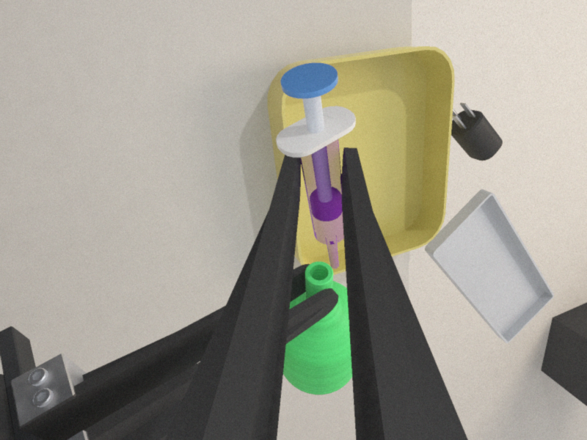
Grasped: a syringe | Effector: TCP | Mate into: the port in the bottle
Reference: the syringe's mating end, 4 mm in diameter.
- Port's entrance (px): (319, 272)
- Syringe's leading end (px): (334, 265)
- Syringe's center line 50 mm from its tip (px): (322, 172)
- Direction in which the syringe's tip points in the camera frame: [0.16, 0.65, 0.74]
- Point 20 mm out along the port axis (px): (319, 243)
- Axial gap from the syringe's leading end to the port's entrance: 5.1 mm
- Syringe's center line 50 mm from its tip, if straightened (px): (341, 172)
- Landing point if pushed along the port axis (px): (334, 272)

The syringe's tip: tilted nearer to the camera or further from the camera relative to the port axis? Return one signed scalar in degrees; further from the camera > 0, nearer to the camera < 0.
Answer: 0

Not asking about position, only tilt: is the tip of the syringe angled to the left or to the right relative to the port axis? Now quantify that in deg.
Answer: Right, 7°
